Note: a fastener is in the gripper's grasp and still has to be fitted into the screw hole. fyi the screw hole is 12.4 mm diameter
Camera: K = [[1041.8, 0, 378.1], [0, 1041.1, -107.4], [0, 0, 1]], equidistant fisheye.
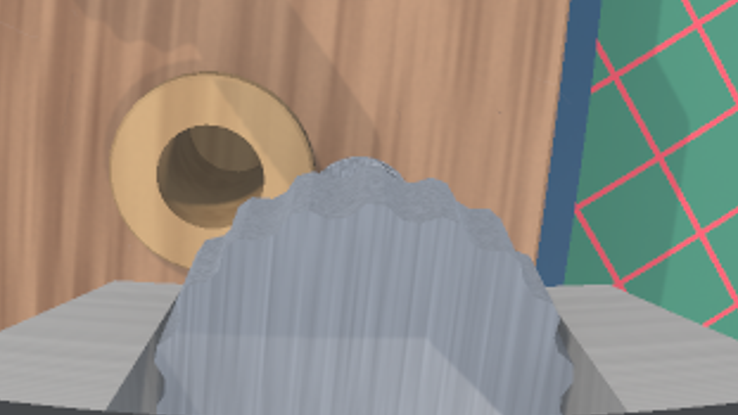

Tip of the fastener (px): [359, 205]
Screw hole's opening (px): [209, 177]
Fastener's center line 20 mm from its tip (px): [360, 269]
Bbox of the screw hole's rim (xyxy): [156, 125, 264, 228]
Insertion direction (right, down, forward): [-0.02, 0.00, 1.00]
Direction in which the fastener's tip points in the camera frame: [-0.02, 0.00, 1.00]
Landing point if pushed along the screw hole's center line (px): [359, 195]
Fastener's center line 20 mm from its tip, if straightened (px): [360, 269]
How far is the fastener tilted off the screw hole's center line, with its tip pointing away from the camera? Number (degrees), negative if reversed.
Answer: 0
